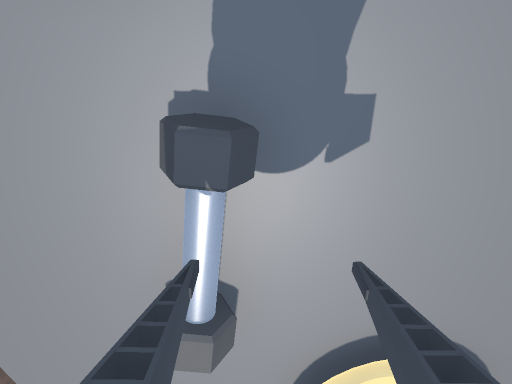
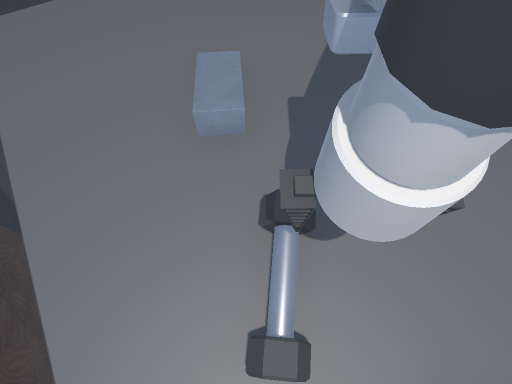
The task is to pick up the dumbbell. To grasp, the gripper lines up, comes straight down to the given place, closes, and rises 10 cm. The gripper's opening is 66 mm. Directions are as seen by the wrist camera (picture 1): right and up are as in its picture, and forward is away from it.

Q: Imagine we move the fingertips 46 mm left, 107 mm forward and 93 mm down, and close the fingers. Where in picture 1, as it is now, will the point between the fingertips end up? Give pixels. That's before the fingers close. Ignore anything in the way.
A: (206, 355)

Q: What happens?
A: The fingers miss it, and close on air.

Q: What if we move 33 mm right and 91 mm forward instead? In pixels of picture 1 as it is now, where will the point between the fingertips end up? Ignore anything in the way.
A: (313, 236)

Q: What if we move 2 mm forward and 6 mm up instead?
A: (275, 250)

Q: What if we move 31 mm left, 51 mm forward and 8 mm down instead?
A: (218, 259)

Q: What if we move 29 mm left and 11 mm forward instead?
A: (212, 260)

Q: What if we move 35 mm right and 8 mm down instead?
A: (356, 284)

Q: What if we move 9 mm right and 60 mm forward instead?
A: (285, 243)

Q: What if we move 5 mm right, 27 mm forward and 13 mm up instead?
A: (281, 227)

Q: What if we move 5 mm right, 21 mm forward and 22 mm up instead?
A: (283, 211)
